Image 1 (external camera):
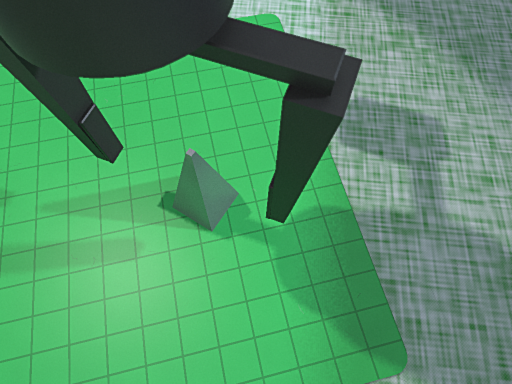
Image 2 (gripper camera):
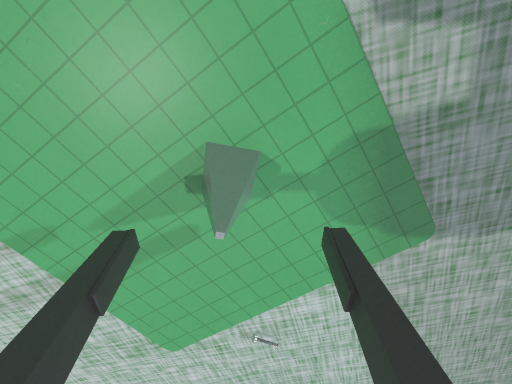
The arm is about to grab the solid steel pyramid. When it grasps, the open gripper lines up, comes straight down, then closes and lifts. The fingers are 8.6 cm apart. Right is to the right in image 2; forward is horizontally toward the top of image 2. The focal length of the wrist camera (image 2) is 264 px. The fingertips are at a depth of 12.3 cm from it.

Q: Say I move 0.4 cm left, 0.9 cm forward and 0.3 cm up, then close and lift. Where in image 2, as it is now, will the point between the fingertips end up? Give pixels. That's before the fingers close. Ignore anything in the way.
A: (220, 225)

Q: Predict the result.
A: It's held firmly, and lifts cleanly.

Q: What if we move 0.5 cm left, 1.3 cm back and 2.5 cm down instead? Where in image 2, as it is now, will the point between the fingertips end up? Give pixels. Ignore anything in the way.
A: (225, 227)

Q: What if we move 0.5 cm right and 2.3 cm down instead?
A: (242, 209)
